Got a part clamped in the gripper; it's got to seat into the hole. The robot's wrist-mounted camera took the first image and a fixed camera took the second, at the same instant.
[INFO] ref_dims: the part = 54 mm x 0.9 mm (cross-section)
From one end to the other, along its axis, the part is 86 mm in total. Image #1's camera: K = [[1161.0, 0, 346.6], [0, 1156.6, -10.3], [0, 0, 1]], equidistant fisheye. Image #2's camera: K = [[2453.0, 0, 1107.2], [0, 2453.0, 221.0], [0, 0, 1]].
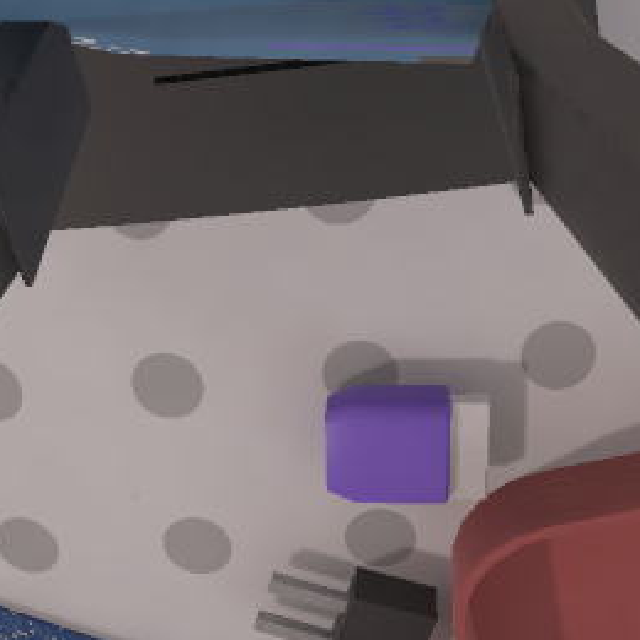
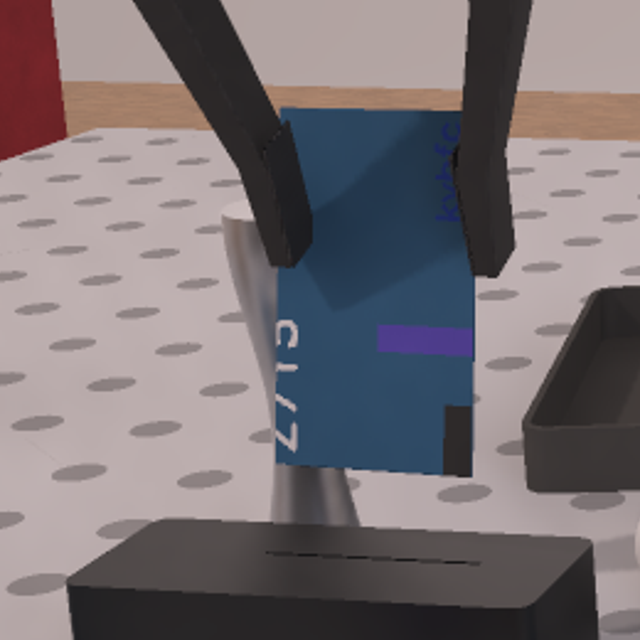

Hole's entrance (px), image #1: (309, 62)
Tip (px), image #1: (291, 56)
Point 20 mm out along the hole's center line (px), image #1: (297, 83)
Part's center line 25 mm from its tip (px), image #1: (266, 44)
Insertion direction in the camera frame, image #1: [0.06, -0.10, 0.99]
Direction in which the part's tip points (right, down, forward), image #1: [0.09, 0.12, 0.99]
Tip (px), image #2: (372, 470)
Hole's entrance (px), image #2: (372, 558)
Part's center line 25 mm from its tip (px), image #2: (374, 366)
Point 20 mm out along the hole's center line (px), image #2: (365, 478)
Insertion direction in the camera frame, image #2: [0.01, 0.97, 0.24]
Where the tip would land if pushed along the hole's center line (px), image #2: (380, 551)
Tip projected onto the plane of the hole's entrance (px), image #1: (305, 37)
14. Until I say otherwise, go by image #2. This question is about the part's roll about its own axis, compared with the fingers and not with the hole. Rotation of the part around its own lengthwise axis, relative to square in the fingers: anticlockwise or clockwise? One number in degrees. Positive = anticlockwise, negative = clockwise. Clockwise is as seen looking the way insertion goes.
-11
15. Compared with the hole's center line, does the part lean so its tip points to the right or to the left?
Left
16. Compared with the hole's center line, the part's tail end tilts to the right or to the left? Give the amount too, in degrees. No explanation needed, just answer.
6° right
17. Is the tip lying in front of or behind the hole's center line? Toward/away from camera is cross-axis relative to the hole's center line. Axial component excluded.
Behind
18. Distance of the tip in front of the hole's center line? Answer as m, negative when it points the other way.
-0.004
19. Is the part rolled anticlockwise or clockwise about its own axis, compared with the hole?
Clockwise
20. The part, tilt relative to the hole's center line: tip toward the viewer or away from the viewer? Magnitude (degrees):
11° toward
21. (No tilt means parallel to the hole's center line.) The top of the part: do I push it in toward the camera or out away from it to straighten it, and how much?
In toward the camera, 11 degrees
